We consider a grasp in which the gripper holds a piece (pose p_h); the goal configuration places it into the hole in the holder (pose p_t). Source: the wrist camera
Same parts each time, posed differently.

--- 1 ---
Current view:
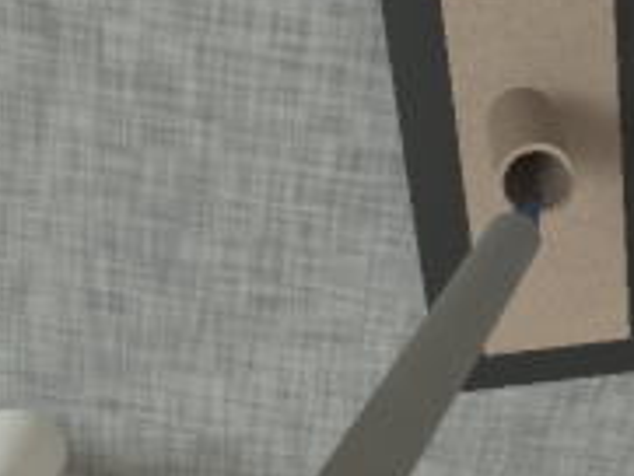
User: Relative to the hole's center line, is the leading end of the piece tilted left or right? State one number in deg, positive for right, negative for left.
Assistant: +17
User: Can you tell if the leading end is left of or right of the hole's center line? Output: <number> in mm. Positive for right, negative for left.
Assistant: 0
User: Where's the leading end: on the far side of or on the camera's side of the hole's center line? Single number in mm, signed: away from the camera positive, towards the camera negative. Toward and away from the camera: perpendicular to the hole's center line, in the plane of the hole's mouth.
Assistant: 0
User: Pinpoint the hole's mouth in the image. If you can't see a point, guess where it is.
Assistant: (535, 182)
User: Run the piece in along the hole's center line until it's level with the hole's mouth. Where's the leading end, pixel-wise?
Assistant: (536, 182)

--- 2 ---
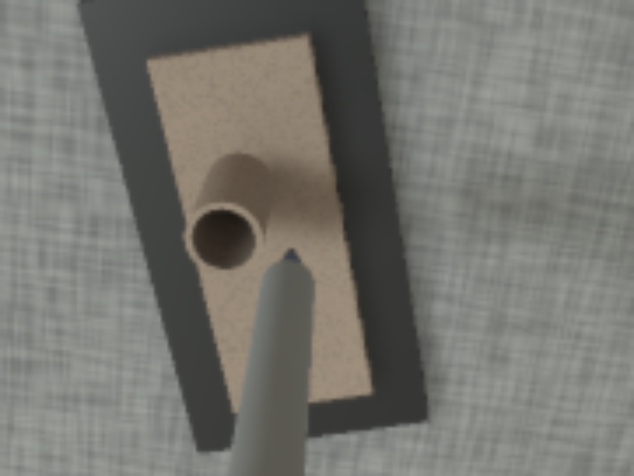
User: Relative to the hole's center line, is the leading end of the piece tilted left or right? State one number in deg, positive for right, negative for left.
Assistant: -1
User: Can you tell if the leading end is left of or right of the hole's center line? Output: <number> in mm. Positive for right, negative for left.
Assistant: +14
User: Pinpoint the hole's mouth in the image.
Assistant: (223, 239)
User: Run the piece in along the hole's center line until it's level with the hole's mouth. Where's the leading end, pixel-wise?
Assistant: (294, 238)

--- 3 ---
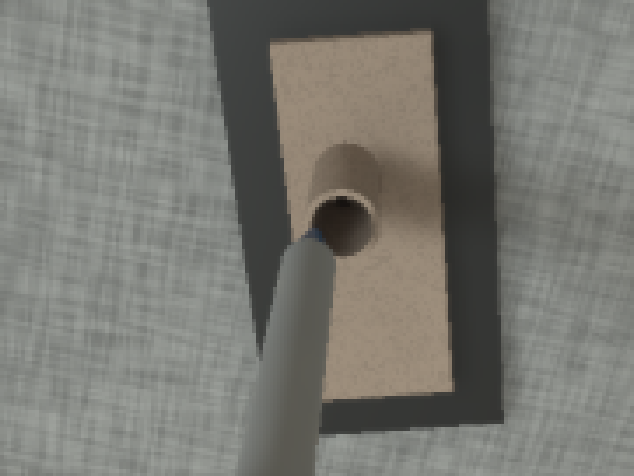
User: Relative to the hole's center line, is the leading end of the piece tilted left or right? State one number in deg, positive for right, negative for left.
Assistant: 0
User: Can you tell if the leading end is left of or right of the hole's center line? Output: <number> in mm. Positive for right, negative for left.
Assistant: -5
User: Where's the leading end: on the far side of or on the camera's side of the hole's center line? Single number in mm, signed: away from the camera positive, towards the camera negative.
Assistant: -2
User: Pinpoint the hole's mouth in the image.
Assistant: (342, 226)
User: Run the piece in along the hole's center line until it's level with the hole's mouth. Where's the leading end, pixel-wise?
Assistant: (317, 212)

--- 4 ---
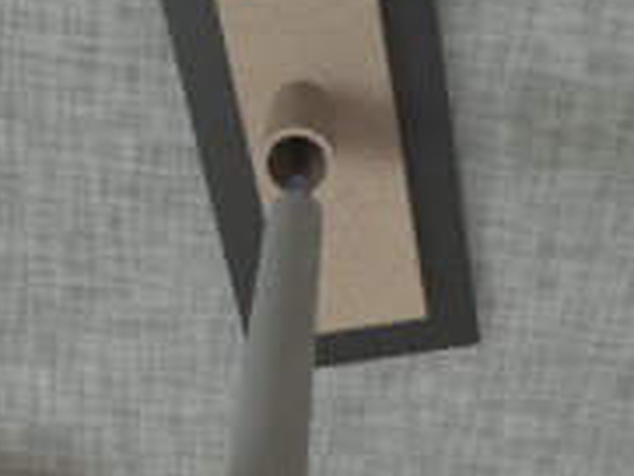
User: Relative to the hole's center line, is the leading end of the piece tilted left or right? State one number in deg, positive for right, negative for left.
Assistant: 0
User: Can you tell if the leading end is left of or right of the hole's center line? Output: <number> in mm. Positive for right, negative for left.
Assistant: +1
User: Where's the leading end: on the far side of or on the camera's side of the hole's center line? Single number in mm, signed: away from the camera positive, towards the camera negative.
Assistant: -6
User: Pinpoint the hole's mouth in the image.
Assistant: (297, 164)
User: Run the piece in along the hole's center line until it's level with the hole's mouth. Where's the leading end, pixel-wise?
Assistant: (303, 138)

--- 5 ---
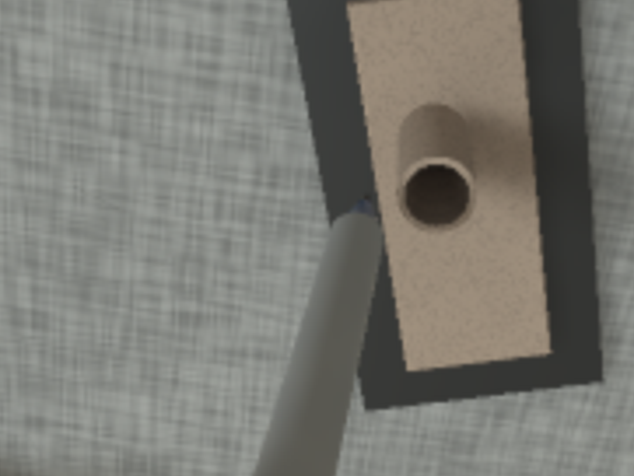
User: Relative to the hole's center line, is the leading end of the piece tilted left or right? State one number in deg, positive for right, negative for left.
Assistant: +4
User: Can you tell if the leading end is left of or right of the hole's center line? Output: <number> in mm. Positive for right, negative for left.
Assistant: -14
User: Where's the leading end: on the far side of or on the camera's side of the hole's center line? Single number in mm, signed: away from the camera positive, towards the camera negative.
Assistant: 0
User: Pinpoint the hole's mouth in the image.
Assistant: (436, 195)
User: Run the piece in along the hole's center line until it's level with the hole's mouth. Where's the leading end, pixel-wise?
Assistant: (367, 194)

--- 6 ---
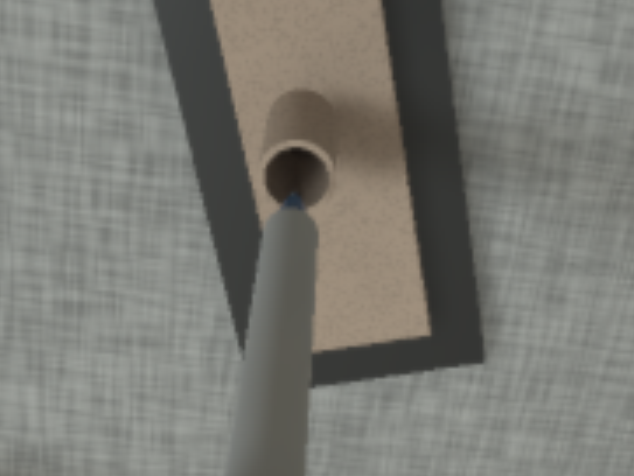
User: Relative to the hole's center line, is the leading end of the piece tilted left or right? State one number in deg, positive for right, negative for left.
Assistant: 0
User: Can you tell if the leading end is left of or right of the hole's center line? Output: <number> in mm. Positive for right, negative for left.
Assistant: 0
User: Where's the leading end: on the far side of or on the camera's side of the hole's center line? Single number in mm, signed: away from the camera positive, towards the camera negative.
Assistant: 0
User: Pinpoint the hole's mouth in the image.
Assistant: (296, 178)
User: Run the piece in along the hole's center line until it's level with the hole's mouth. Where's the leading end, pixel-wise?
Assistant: (296, 178)

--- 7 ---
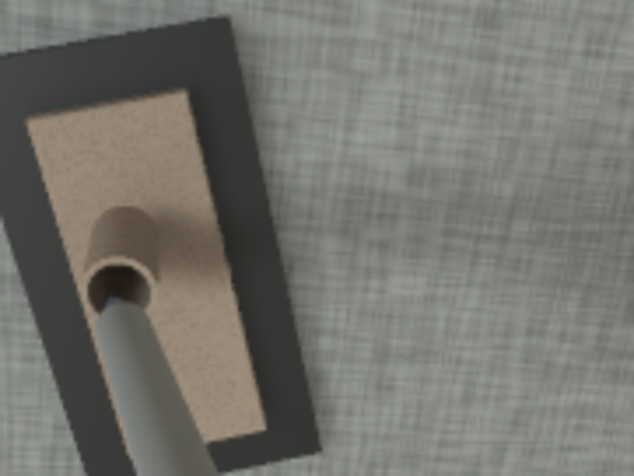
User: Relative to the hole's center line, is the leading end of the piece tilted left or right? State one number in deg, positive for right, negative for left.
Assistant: -8
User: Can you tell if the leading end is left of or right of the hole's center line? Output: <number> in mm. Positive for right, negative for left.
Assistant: -1
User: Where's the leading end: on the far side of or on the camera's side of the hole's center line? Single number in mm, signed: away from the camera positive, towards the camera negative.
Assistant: -5
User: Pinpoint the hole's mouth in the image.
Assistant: (119, 292)
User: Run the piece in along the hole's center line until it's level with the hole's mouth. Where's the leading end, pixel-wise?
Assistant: (115, 270)
